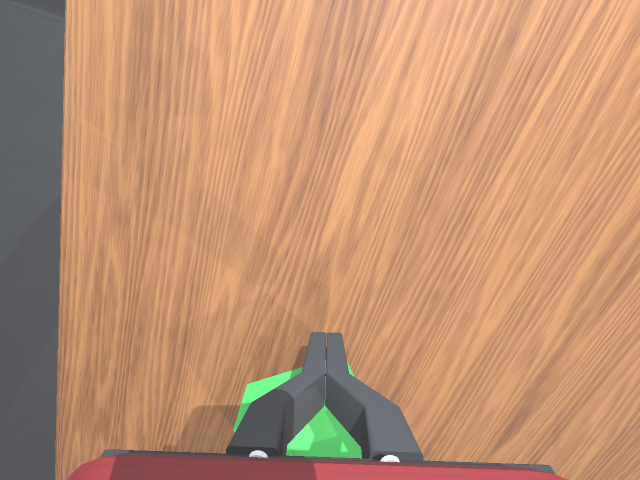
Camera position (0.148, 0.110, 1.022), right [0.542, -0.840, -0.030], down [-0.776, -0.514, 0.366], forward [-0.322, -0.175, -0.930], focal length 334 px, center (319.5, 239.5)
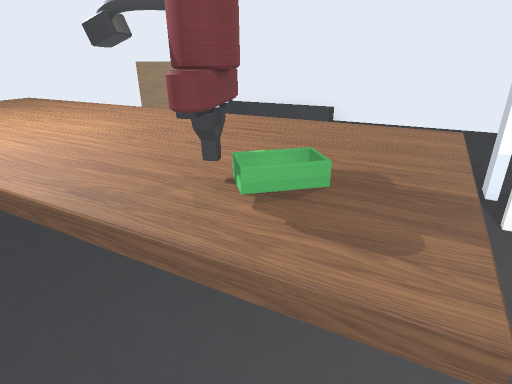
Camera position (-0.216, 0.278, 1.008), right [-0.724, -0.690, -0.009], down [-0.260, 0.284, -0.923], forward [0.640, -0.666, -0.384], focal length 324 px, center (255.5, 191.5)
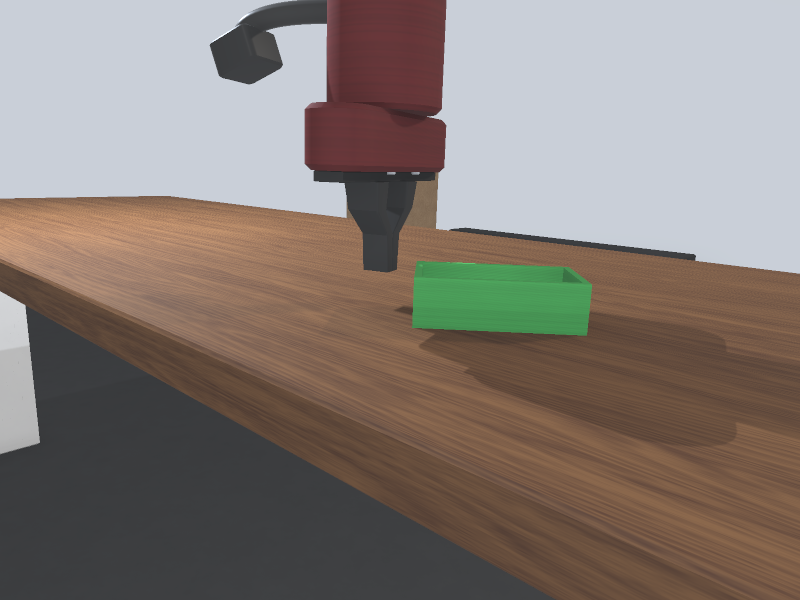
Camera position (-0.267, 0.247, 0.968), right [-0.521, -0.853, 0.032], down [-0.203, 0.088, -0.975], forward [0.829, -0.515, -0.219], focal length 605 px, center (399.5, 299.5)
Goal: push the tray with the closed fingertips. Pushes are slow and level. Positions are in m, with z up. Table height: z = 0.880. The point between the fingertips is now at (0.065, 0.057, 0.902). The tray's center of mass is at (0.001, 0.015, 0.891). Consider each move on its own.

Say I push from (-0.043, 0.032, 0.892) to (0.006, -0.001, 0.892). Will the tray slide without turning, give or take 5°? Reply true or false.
false

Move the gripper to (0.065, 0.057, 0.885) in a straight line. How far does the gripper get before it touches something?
All the way

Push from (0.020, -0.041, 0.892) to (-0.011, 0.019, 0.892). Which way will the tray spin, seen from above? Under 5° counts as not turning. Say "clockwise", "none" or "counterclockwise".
clockwise

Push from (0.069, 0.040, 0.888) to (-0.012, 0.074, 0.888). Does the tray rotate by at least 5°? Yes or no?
Yes

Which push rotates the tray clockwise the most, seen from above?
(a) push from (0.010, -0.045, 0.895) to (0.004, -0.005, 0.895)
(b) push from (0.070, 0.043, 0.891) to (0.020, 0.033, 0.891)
(a)

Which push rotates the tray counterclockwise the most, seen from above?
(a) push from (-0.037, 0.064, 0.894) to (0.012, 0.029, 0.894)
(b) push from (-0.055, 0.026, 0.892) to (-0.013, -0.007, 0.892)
(b)

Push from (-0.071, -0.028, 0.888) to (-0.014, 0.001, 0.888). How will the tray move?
It slides along with almost no turn.

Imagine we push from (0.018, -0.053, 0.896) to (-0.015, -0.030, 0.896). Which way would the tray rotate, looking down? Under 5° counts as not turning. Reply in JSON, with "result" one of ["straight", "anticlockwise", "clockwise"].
{"result": "clockwise"}

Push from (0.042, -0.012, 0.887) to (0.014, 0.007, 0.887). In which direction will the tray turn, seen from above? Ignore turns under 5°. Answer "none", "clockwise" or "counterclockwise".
none
